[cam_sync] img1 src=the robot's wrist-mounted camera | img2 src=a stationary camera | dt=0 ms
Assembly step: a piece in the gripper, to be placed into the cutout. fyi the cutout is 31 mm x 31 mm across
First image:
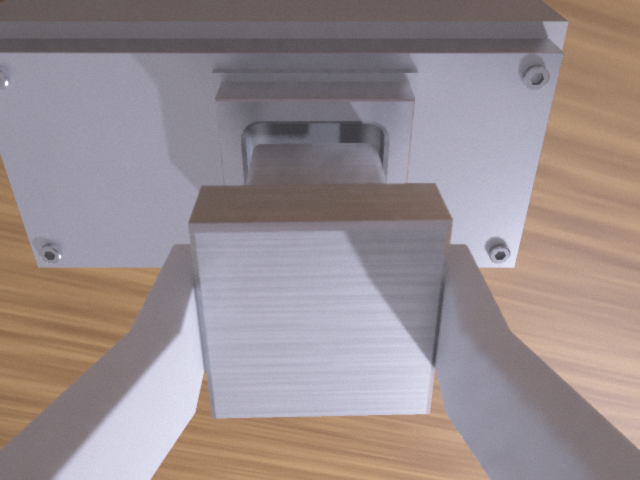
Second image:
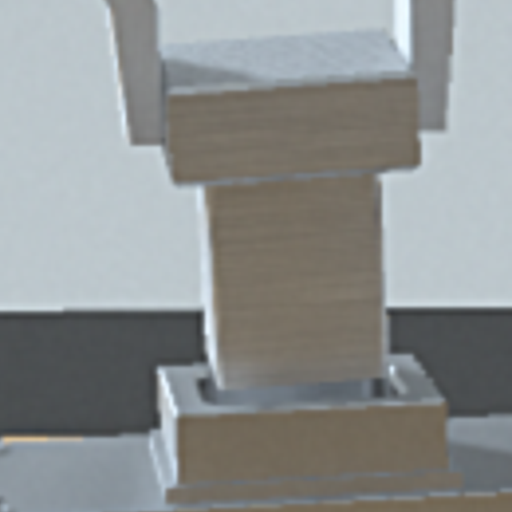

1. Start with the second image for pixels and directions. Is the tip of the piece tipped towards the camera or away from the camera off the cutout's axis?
Away
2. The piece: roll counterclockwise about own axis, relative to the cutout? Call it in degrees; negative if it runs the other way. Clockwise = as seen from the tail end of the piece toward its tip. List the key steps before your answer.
Across its tip, its midline runs from (212,368) to (380,354)
Matched to the cutout, that would run from (212,368) to (380,354)
So it's rolled about 0°
So: 0
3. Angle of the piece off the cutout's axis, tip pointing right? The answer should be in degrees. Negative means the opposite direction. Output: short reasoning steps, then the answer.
Tip at (296,361)
30 mm back along its center line: (286,179)
If it were straight, that would be at (290,175)
The difference has a component of 3.6 px left
At about 6.27 px/mm, that's 3.6 / 6.27 = 0.6 mm
Its tail end leans asin(0.6 / 30) = 1° that way, so its tip points right
So: 1
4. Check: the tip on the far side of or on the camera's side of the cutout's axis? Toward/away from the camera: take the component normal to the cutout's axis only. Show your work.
The second image: tip at (296,361), cutout at (297,382)
The first image: tip at (315,200), cutout at (315,187)
Let g be the gap along the axis, d the offset away from the second image's camera, and s the offset to the right in the second image
s ≈ -0.1 mm
In the second image it looks 3.4 mm out along the axis: 0.98 g + 0.18 d = 3.4
In the first image it looks 2.9 mm out along the axis: 0.49 g + 0.87 d - 0.06 s = 2.9
Solving: g = 3.2 mm, d = 1.5 mm
So: Far side
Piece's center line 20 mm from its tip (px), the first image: (317,242)
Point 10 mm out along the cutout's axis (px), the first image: (315,210)
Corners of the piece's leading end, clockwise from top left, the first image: (251,144), (377,142), (372,251), (258,252)
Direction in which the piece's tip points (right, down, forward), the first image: [-0.03, -0.49, 0.87]
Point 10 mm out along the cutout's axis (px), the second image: (295,321)
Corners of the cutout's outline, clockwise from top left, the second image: (195,370), (381,361), (404,395), (209,405)
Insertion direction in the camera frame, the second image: [0.04, 0.96, 0.27]
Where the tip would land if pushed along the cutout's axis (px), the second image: (297,380)
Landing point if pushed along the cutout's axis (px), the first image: (315,193)
